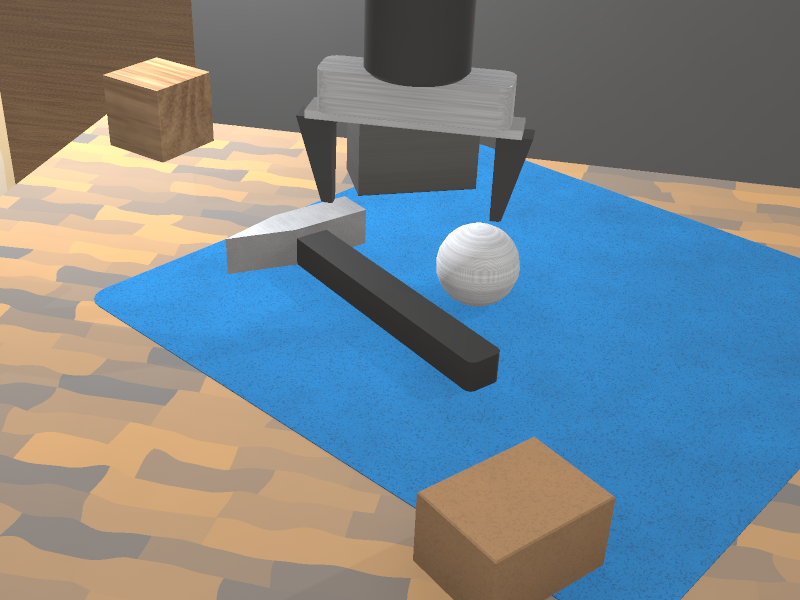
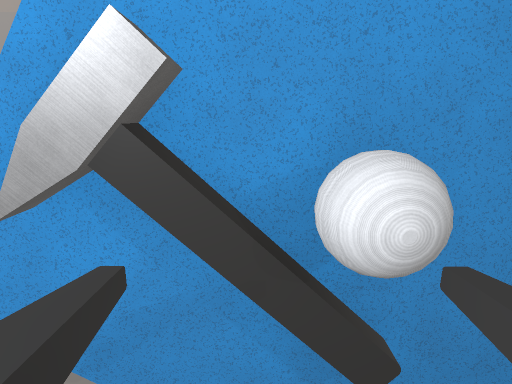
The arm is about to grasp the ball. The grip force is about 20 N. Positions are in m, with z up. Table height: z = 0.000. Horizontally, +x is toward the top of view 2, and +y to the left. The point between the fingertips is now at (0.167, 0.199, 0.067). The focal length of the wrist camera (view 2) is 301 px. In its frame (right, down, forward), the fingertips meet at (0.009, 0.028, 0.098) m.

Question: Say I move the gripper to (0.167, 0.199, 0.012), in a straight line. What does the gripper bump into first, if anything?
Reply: The ball

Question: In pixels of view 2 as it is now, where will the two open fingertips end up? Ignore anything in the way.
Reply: (170, 220) and (375, 221)

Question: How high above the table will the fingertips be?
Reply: 0.012 m

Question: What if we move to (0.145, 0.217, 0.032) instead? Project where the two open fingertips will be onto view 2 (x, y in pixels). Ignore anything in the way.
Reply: (122, 279) and (349, 279)

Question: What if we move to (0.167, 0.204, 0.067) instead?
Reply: (112, 276) and (427, 276)

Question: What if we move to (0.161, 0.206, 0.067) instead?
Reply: (107, 290) and (418, 291)

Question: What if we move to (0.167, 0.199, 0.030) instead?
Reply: (160, 233) and (391, 234)

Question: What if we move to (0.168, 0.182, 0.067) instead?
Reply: (178, 271) and (494, 271)

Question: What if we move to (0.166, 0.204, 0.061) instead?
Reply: (118, 269) and (416, 270)

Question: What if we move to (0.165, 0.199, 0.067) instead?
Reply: (126, 279) and (440, 280)
